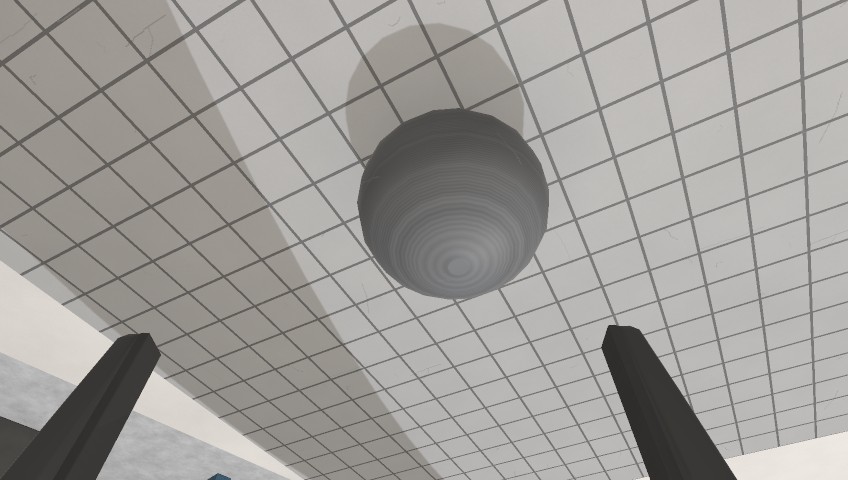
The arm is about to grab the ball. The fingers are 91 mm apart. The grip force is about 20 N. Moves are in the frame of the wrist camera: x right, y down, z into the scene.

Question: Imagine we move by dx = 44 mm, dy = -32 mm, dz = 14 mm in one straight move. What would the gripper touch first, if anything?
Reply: Nothing
